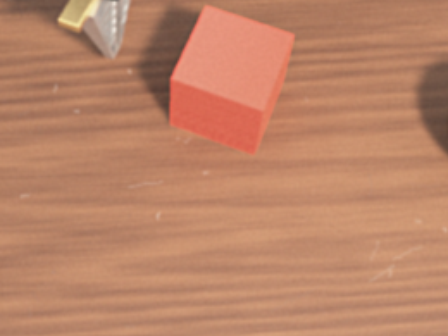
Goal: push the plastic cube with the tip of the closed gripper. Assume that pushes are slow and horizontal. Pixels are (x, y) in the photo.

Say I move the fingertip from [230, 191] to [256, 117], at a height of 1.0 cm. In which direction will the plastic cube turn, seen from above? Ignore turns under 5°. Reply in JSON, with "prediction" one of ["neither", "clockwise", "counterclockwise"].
{"prediction": "counterclockwise"}

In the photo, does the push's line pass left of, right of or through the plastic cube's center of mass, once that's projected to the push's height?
Right of it

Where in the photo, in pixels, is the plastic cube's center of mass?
[230, 81]

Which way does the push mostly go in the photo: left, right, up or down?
up
